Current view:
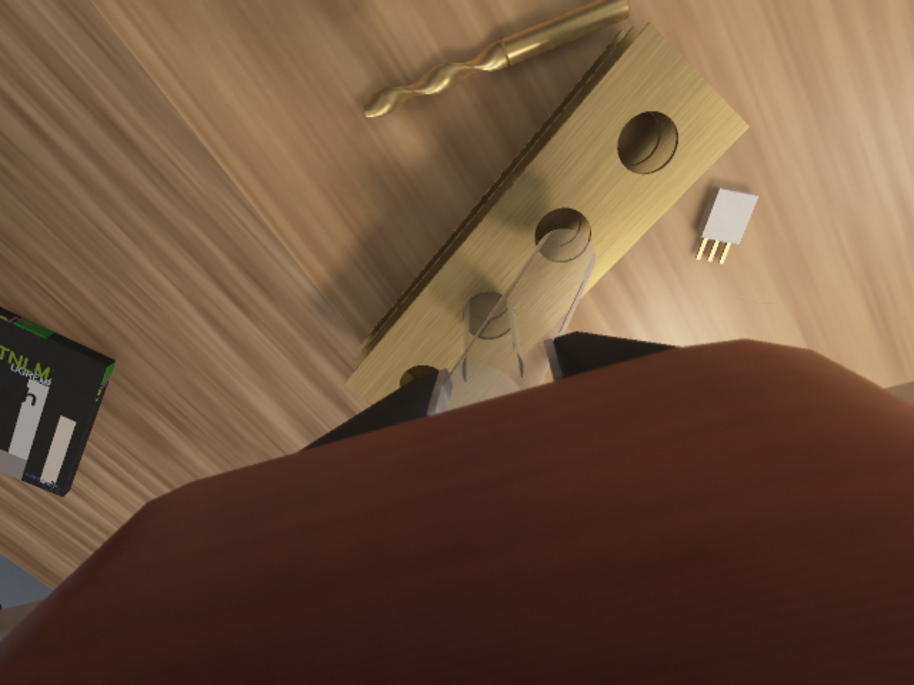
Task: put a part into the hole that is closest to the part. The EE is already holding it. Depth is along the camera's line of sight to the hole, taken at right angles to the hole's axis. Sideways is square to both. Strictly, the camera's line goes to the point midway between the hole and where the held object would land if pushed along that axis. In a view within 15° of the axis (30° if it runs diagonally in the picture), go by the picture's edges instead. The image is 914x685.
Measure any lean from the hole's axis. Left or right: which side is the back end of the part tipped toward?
Left
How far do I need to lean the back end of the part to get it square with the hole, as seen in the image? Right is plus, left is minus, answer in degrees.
21.6°
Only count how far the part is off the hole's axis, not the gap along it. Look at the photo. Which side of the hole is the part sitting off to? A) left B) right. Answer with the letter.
A
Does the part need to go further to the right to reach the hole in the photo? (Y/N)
Y
